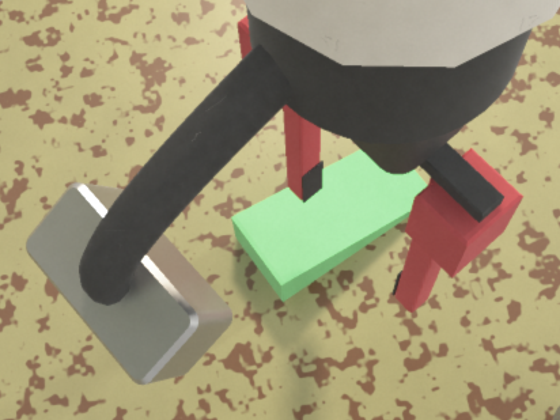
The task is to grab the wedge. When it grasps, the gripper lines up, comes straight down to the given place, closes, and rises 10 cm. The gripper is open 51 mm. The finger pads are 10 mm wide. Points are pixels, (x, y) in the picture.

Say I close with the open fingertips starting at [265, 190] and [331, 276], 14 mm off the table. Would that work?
Yes
